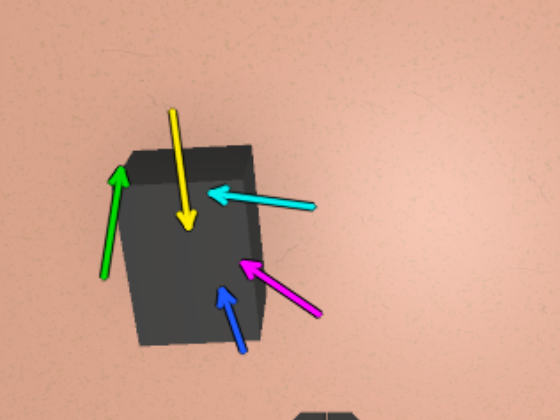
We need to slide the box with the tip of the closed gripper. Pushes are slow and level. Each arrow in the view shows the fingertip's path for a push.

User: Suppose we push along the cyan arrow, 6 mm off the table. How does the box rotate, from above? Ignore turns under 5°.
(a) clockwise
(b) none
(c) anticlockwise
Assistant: c
